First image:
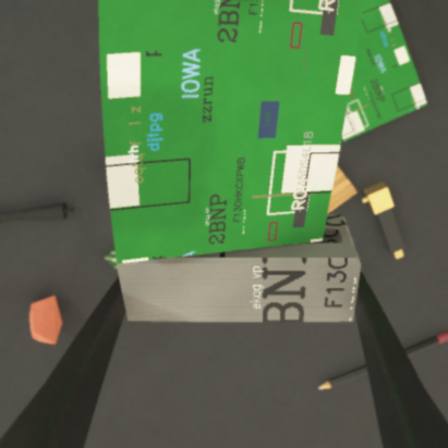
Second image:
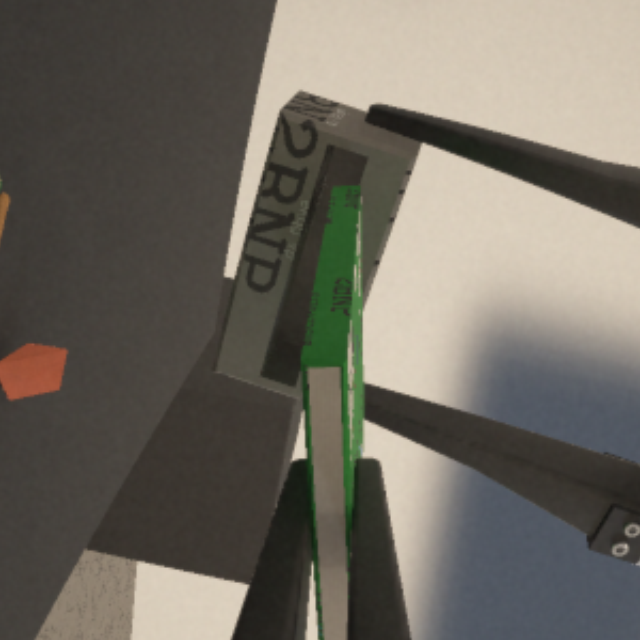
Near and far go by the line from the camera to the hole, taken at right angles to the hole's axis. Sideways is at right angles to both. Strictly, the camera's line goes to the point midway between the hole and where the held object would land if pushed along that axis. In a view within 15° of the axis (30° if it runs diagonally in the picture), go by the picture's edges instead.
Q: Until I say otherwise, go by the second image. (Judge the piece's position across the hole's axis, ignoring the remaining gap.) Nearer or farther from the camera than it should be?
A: farther
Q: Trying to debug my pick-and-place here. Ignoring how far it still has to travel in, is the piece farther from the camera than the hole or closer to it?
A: Farther
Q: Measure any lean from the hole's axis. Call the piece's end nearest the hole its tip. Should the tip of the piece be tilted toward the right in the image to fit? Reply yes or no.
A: yes
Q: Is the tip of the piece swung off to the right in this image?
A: No.
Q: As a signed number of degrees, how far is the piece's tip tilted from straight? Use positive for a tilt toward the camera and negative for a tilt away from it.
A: -6°
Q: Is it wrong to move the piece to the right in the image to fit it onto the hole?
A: Yes
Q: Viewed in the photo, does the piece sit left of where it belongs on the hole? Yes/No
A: No
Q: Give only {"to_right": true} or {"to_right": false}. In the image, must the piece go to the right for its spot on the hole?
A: {"to_right": false}
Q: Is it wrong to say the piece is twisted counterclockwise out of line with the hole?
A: No
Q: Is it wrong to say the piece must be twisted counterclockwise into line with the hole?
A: Yes
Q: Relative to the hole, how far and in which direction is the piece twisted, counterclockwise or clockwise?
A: It's twisted 18° counterclockwise.
